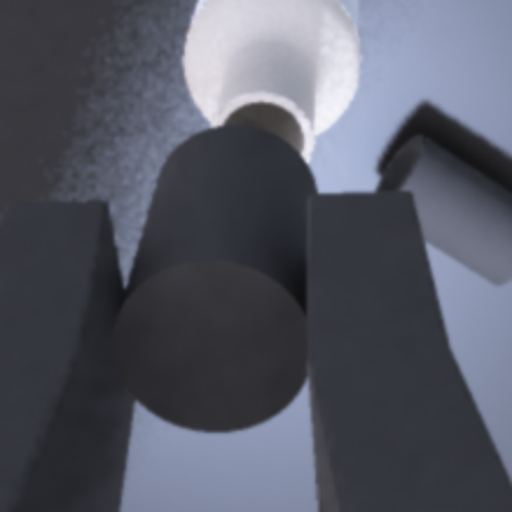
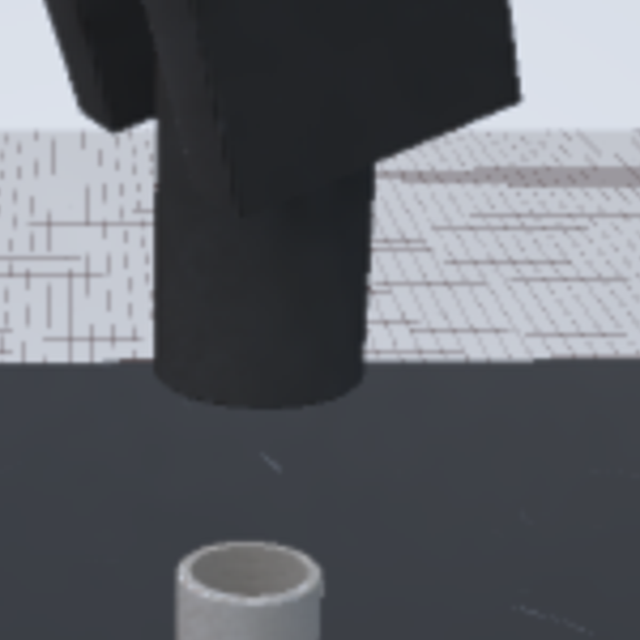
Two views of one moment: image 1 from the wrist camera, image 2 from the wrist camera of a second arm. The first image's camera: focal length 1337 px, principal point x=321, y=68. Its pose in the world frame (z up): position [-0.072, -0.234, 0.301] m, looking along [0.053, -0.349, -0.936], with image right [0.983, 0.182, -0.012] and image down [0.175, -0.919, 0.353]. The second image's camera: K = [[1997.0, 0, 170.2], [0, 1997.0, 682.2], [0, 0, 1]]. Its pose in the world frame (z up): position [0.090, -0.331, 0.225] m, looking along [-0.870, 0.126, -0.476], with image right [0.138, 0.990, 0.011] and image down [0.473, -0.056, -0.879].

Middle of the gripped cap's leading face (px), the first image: x=237, y=197
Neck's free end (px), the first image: x=261, y=141
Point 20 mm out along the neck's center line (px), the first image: x=252, y=214
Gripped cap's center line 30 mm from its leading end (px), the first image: x=213, y=345
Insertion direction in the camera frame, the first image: [0.01, -0.35, 0.94]
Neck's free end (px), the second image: x=249, y=570
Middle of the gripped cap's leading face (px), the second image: x=258, y=372
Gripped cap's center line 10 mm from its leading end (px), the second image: x=262, y=258
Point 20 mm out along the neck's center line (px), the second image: x=256, y=355
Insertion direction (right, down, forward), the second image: [-0.01, 0.88, 0.48]
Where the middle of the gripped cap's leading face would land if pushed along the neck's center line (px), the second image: x=252, y=561
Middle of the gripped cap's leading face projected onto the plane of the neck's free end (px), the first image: x=247, y=134

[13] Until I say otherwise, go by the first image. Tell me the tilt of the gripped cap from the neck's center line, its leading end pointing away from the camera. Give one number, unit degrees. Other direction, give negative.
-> 0

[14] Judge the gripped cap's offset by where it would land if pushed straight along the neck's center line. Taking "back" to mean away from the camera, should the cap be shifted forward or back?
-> back

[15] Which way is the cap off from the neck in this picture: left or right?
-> left

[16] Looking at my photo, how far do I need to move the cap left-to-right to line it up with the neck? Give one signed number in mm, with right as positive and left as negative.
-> +1.9 mm
